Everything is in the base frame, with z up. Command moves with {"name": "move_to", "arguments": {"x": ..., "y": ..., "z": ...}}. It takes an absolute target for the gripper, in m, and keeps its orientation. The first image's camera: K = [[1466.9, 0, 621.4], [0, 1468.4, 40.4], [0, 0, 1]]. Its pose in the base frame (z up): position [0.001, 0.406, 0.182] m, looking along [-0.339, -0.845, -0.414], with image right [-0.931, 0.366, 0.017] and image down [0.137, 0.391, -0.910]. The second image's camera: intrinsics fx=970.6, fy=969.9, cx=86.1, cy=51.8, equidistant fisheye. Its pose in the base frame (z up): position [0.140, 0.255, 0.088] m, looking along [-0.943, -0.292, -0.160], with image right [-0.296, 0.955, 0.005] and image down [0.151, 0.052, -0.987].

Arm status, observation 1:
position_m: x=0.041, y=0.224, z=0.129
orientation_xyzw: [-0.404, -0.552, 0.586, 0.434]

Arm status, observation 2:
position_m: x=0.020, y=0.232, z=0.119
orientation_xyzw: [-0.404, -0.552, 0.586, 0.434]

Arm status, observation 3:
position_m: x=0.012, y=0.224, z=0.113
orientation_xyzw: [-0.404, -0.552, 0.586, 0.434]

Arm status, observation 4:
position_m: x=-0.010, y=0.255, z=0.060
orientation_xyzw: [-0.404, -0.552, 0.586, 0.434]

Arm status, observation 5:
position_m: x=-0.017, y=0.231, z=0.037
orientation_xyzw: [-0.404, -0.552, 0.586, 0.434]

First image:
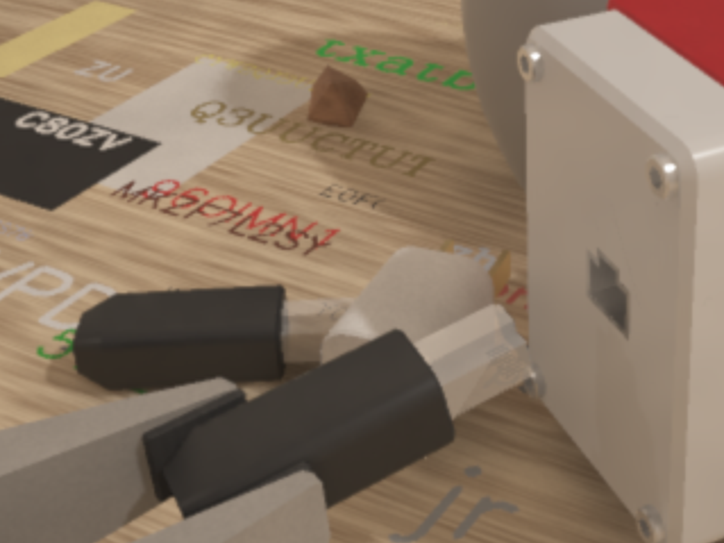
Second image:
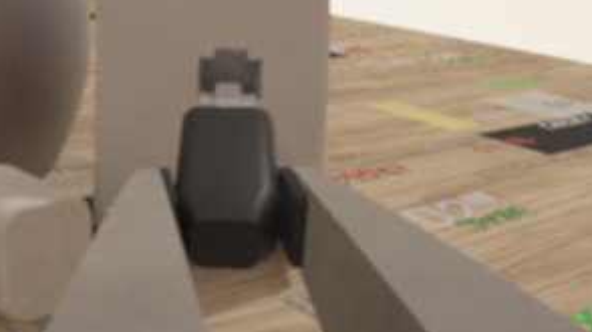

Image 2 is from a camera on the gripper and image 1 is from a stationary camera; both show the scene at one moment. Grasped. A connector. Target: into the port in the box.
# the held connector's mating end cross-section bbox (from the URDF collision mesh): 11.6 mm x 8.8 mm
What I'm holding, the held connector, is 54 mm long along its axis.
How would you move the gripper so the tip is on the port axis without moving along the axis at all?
{"name": "move_to", "arguments": {"x": -0.017, "y": 0.231, "z": 0.040}}
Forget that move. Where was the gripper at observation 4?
x=-0.010, y=0.255, z=0.060
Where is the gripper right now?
x=-0.017, y=0.231, z=0.037
